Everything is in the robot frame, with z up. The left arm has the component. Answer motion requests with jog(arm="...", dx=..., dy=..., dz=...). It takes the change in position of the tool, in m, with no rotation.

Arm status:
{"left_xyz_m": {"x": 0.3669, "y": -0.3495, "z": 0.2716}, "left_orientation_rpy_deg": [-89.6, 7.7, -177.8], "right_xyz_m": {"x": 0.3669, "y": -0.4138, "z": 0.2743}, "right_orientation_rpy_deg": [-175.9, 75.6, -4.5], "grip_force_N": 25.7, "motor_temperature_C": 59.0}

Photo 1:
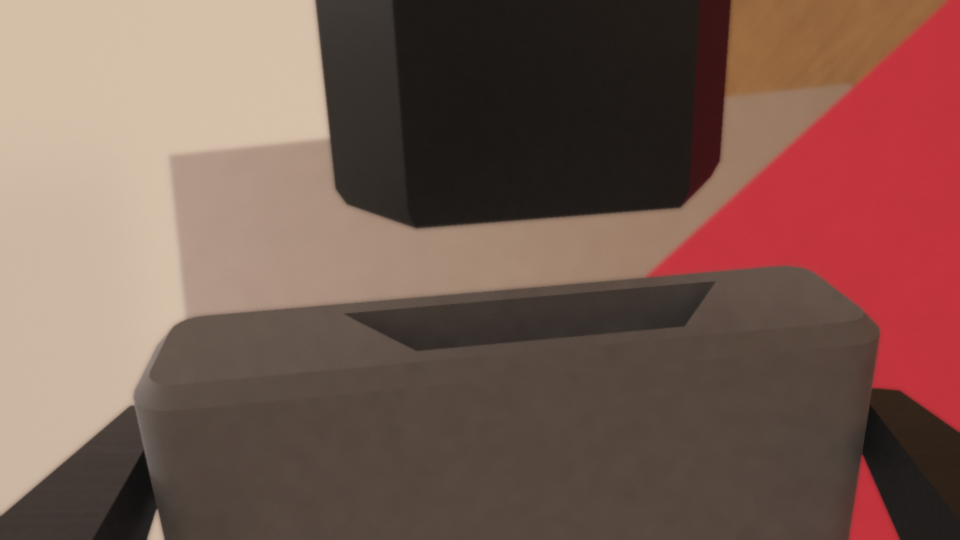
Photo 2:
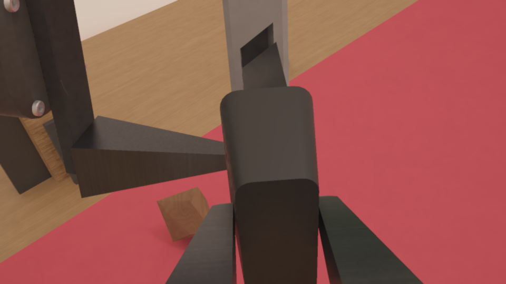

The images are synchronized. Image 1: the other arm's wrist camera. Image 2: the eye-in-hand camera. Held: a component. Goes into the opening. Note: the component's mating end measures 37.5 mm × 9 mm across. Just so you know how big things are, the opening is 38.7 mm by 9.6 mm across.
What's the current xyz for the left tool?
{"x": 0.3669, "y": -0.3495, "z": 0.2716}
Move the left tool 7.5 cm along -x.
jog(arm="left", dx=-0.0750, dy=0.0000, dz=0.0000)
